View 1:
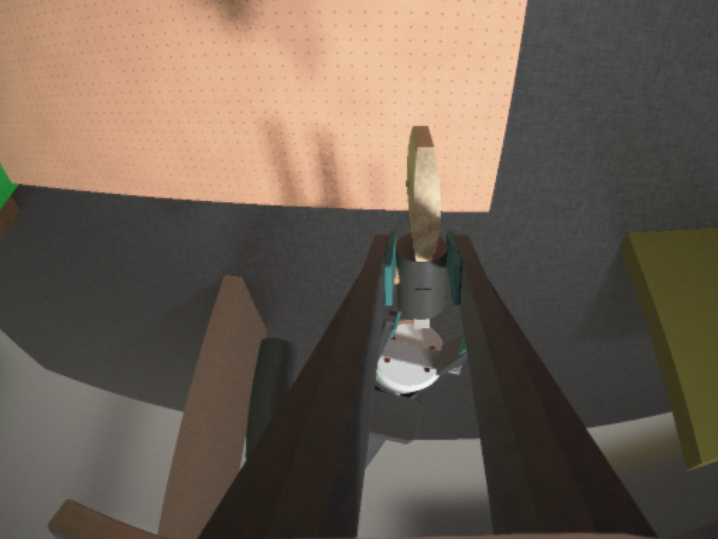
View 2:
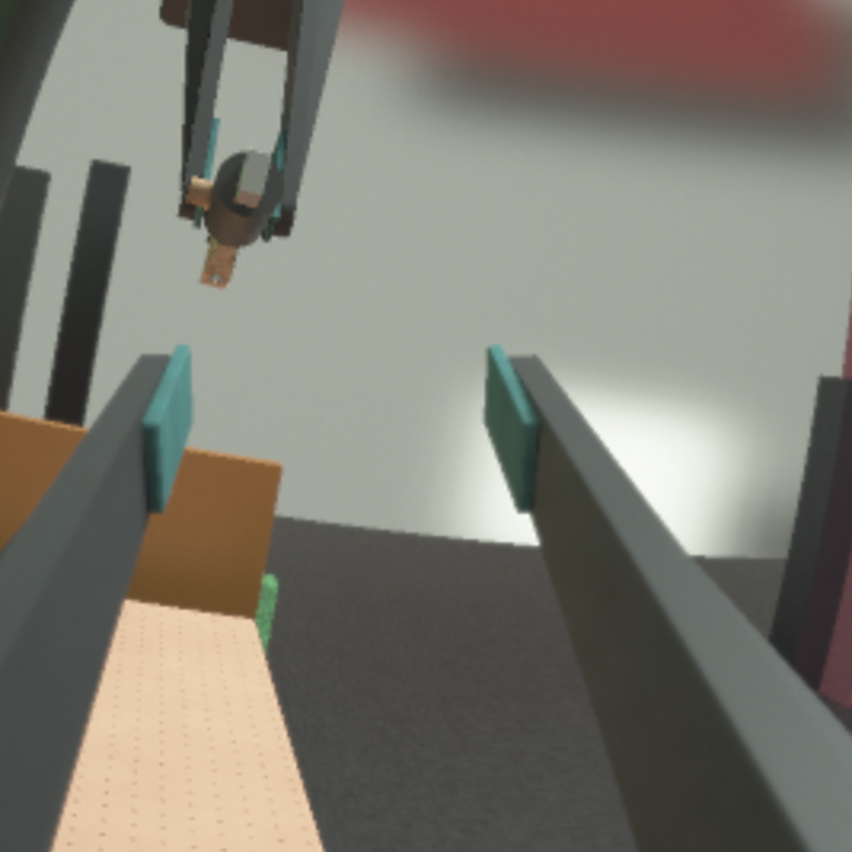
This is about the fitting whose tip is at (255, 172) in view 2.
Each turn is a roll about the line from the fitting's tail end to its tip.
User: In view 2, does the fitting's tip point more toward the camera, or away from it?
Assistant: toward

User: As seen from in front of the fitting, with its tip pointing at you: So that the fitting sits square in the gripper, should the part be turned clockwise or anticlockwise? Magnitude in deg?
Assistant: 5 degrees anticlockwise

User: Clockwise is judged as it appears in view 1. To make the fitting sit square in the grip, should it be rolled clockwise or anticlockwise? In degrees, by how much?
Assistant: 5 degrees clockwise
